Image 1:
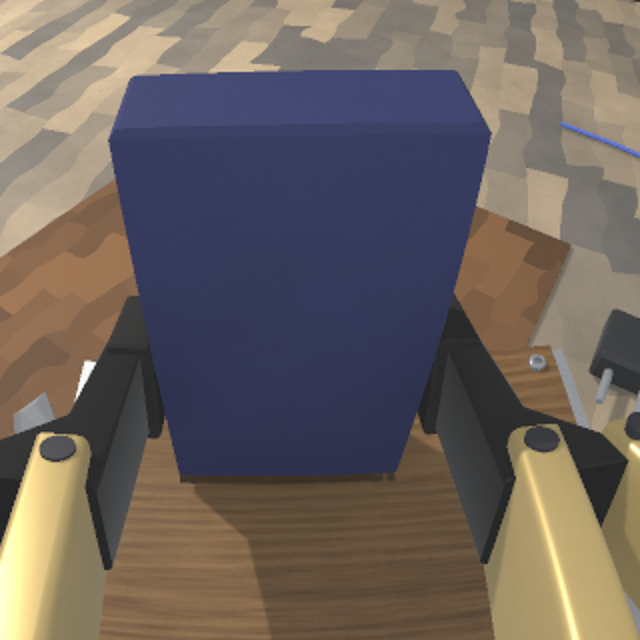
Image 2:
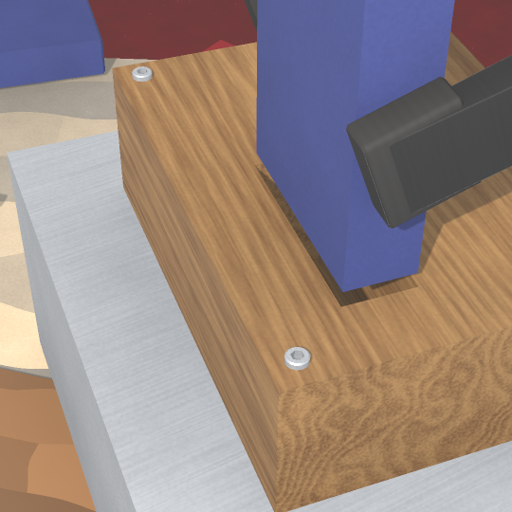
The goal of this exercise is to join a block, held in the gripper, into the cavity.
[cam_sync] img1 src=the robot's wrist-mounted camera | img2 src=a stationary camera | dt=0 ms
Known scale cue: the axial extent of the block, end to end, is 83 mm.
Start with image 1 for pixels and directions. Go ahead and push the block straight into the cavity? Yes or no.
Yes. It's lined up and straight, so push it straight in.

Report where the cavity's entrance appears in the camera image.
(287, 452)

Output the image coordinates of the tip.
(287, 447)

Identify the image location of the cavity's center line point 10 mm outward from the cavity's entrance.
(289, 429)

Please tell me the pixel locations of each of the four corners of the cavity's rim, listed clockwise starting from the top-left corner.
(185, 421), (387, 419), (395, 480), (179, 483)

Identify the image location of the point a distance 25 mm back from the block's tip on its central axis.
(291, 380)

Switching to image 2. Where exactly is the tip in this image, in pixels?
(332, 213)

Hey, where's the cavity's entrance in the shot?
(331, 222)

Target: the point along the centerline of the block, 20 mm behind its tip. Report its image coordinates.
(337, 127)

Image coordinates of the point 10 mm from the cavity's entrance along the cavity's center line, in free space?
(334, 181)

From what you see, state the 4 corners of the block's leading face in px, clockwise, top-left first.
(261, 157), (321, 145), (410, 274), (345, 291)

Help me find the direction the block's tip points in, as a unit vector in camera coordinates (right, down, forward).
[-0.04, 0.74, 0.68]

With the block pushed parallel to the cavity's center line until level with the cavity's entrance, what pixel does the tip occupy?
(331, 222)

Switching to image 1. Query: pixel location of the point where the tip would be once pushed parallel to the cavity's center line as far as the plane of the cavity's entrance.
(287, 452)

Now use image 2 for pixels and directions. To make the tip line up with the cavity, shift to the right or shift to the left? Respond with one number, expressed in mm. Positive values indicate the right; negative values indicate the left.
0.0

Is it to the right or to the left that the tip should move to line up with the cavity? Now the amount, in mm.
0.0 mm
